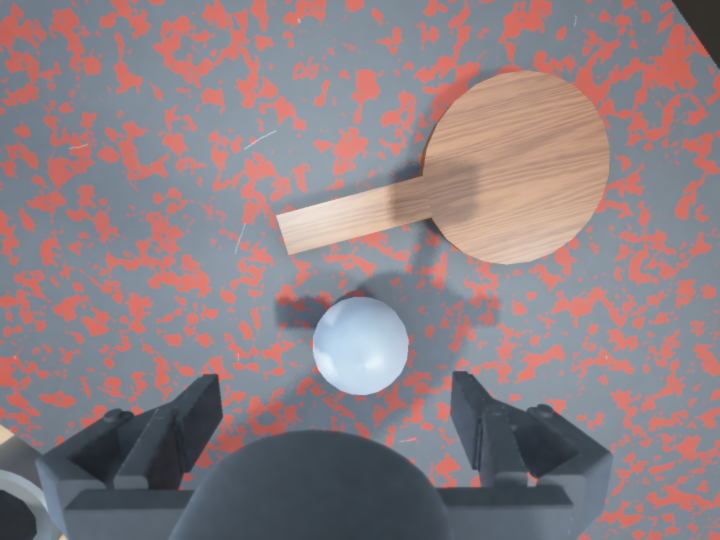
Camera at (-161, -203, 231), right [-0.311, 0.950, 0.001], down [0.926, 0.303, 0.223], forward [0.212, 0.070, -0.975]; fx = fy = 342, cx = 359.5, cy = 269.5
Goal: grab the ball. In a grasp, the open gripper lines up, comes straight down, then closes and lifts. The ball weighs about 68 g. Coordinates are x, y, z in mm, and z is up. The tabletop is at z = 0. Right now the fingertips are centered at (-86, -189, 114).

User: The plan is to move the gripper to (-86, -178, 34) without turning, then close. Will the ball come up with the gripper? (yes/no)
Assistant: yes
